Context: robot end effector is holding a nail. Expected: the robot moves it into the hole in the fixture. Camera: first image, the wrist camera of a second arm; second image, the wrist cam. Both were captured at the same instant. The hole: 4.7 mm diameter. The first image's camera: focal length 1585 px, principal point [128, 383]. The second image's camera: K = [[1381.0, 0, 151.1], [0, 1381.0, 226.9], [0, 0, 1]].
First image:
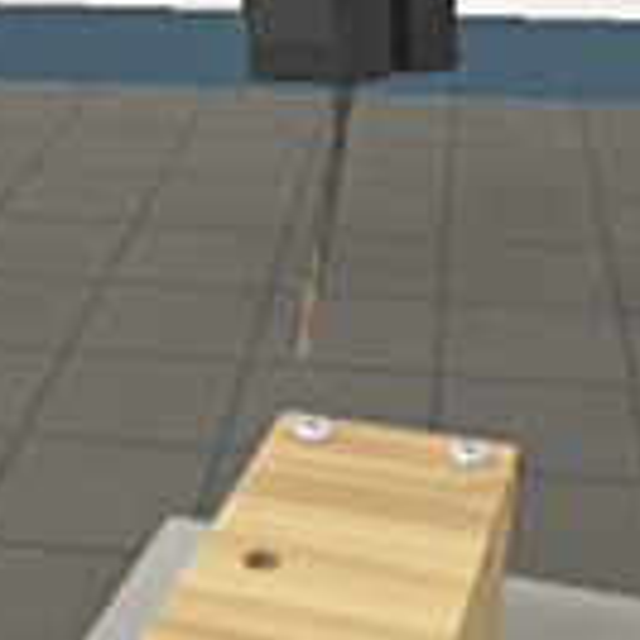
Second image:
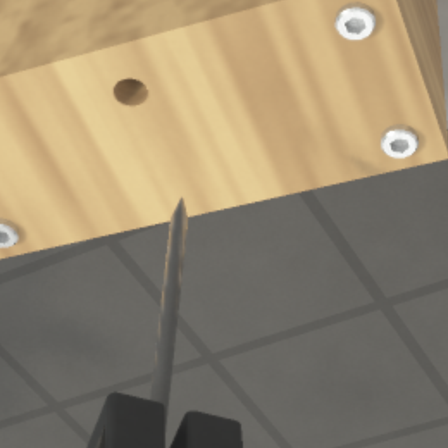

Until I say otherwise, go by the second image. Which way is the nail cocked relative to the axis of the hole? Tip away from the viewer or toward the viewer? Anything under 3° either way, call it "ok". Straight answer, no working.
toward
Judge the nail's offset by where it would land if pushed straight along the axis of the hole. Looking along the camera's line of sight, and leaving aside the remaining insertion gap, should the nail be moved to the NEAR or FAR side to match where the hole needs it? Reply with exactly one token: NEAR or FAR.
FAR
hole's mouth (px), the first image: [262, 559]
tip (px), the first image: [298, 360]
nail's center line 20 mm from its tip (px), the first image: [325, 204]
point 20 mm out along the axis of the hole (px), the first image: [266, 407]
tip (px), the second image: [181, 198]
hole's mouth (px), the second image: [130, 93]
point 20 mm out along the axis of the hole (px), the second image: [113, 195]
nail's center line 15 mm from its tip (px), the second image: [170, 301]
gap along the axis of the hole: 22.0 mm
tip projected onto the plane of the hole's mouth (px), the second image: [195, 83]
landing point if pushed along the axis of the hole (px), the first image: [293, 524]
